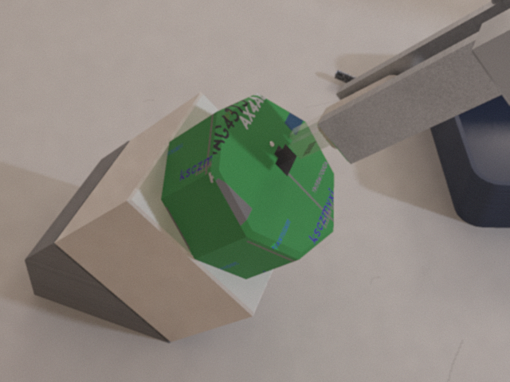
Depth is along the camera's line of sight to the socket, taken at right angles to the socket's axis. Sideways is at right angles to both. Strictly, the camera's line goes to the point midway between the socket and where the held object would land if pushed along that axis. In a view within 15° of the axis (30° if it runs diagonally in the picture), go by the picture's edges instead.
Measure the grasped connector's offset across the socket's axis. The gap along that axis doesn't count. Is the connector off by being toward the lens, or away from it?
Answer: Away from the lens, 1.7 mm.

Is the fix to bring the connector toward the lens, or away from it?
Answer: Toward the lens, 1.7 mm.

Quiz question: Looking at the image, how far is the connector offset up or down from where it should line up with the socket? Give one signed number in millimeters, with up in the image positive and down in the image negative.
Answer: +3.0 mm

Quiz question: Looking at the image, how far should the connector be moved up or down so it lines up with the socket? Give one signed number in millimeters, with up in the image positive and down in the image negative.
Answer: -3.0 mm

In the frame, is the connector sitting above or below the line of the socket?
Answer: Above
